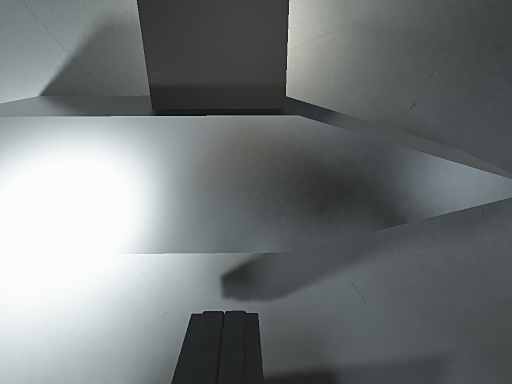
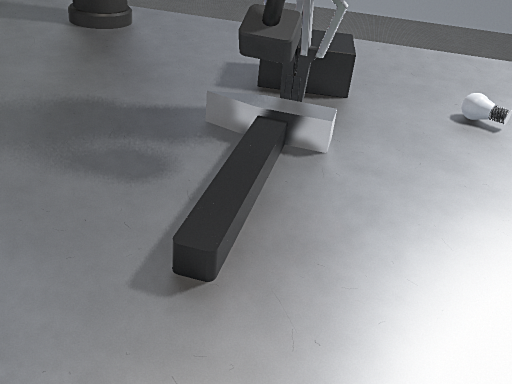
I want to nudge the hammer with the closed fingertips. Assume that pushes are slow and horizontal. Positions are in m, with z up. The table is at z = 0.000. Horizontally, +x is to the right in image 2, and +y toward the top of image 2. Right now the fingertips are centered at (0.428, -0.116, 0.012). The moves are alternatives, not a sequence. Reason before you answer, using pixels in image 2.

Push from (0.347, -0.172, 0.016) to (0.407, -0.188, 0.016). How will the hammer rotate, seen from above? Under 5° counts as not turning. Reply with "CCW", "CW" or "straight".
Center of mass: (276, 125)
Path: (207, 113) to (273, 126)
Looking along the push, its line passes 0.004 m right of the center of mass.
That leaves almost no lever to turn it.
Answer: straight

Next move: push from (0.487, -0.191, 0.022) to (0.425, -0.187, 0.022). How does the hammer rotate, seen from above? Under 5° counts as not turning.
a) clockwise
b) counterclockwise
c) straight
Center of mass: (276, 125)
Path: (362, 129) to (293, 121)
Looking along the push, its line passes 0.001 m left of the center of mass.
That leaves almost no lever to turn it.
Answer: c

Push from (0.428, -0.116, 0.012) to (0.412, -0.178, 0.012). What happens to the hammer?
Center of mass: (276, 125)
Path: (291, 101) to (277, 125)
Looking along the push, its line passes 0.001 m right of the center of mass.
That leaves almost no lever to turn it.
Answer: It slides along with almost no turn.

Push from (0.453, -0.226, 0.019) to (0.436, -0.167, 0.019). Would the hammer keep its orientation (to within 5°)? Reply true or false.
Center of mass: (276, 125)
Path: (328, 146) to (303, 116)
Looking along the push, its line passes 0.029 m right of the center of mass.
Pushing on the right turns it counterclockwise.
Answer: false

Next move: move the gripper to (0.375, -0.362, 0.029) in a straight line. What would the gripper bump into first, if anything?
Path of the gripper's tip: (291, 101) to (230, 222)
Height above the table: 0.012 m to 0.029 m
After 0.037 m, a finger hits the hammer at (279, 98).
Answer: The hammer

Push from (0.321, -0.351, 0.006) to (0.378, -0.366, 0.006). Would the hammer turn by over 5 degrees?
Center of mass: (276, 125)
Path: (145, 236) to (232, 257)
Looking along the push, its line passes 0.183 m right of the center of mass.
Pushing on the right turns it counterclockwise.
Answer: Yes.

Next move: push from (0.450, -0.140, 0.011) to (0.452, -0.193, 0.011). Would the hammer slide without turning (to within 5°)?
Center of mass: (276, 125)
Path: (314, 114) to (321, 137)
Looking along the push, its line passes 0.041 m left of the center of mass.
Pushing on the left turns it clockwise.
Answer: No.

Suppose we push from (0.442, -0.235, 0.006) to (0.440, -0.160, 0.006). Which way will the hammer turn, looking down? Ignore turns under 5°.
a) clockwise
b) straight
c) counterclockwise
Center of mass: (276, 125)
Path: (314, 163) to (305, 125)
Looking along the push, its line passes 0.030 m right of the center of mass.
Pushing on the right turns it counterclockwise.
Answer: c
